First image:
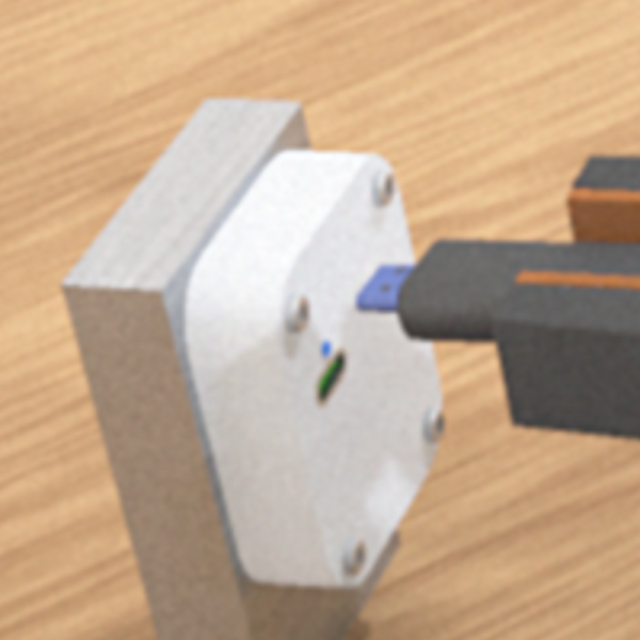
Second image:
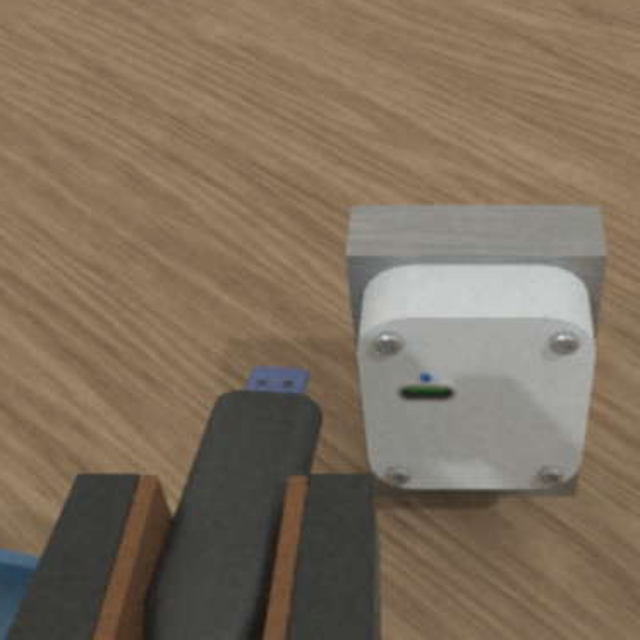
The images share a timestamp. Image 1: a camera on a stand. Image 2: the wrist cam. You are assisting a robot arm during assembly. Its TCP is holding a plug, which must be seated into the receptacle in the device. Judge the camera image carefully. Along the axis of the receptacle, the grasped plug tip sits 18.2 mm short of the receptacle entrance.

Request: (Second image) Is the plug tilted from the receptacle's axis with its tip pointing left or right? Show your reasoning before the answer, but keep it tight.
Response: Tip at [280, 372]
30 mm back along its center line: [225, 558]
If it were straight, that would be at [245, 568]
The difference has a component of 19.8 px left
At about 8.63 px/mm, that's 19.8 / 8.63 = 2.3 mm
Its tail end leans asin(2.3 / 30) = 4° that way, so its tip points right
=> Right
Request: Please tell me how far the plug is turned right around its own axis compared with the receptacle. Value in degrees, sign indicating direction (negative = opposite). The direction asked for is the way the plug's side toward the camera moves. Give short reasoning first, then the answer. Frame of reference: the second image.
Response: Across its tip, its midline runs from [252, 370] to [309, 373]
Matched to the receptacle, that would run from [252, 370] to [309, 373]
So it's rolled about 0°
=> 0
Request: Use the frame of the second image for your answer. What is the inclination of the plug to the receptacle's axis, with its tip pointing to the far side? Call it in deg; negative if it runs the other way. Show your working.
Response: If it were straight, the plug would be seen about 51° from end-on
It's seen about 48° from end-on
Its tail end leans 51 - 48 = 3° to the near side, so its tip points to the far side
=> 3
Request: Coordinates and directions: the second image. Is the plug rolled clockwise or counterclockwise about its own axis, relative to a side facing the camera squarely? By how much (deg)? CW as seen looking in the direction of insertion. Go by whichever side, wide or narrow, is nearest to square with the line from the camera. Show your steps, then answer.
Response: Across its tip, its midline runs from [252, 370] to [309, 373]
Square to the camera, that would run from [252, 364] to [309, 379]
So it's rolled about 18° counterclockwise
=> Counterclockwise, 18°
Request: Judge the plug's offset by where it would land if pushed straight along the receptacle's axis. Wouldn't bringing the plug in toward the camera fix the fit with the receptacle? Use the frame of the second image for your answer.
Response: No
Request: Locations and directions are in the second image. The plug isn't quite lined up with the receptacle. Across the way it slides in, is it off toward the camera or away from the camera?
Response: toward
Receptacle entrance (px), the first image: [331, 377]
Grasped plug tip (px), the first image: [369, 287]
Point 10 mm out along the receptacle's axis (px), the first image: [405, 381]
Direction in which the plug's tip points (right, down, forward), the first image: [-0.95, -0.02, 0.32]
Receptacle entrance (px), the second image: [426, 393]
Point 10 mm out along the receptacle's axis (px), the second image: [425, 440]
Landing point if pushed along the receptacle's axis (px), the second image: [297, 281]
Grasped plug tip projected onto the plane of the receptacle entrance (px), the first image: [225, 280]
